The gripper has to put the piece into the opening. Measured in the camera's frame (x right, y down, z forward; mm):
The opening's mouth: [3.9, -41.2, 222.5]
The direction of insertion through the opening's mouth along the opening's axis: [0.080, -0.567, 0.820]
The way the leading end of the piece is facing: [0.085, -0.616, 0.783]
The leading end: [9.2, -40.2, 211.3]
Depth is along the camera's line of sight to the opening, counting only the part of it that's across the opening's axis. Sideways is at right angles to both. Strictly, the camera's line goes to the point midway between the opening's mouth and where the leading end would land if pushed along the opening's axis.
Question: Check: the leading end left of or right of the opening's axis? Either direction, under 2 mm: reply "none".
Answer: right
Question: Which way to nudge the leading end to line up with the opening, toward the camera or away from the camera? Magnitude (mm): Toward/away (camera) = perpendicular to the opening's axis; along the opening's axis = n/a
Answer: away, 6 mm
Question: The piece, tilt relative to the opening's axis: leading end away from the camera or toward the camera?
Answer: toward
